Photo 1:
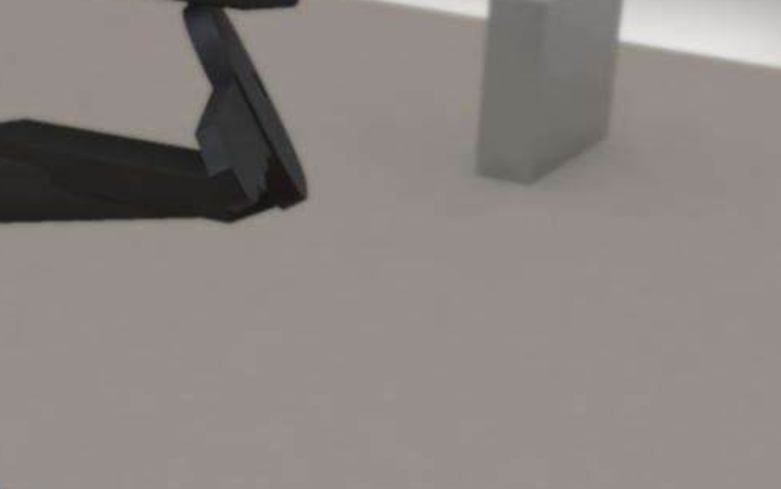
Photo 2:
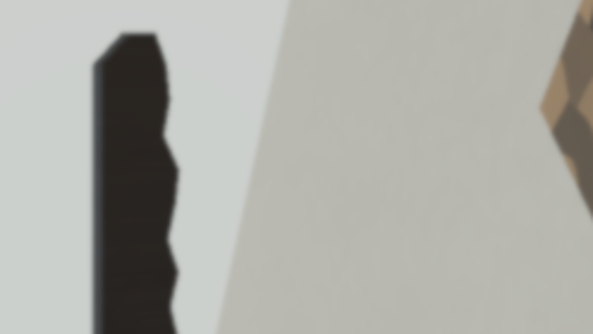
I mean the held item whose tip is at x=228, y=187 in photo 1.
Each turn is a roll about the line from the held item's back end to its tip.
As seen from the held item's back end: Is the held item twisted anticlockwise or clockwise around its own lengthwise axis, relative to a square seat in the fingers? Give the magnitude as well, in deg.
30.2 deg clockwise
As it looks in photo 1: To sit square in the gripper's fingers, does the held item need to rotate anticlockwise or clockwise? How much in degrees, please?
30.2 deg clockwise
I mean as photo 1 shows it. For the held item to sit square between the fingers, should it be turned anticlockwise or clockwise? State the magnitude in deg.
30.2 deg clockwise
